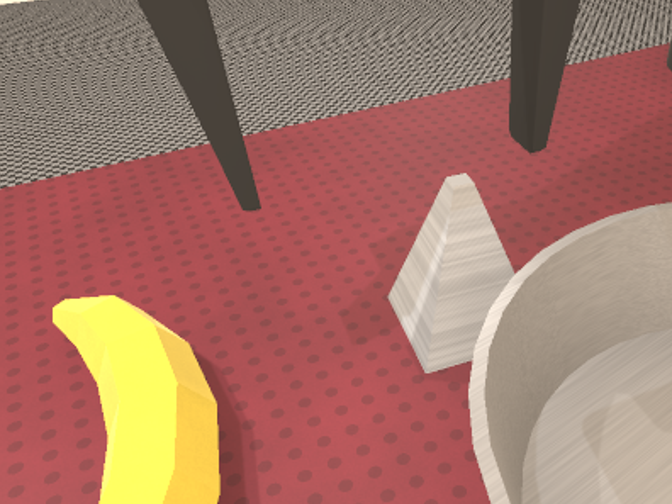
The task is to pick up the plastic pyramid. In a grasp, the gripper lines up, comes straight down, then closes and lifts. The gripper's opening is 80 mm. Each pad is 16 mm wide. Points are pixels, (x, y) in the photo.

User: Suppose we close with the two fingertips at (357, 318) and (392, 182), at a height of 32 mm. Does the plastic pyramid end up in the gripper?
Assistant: No
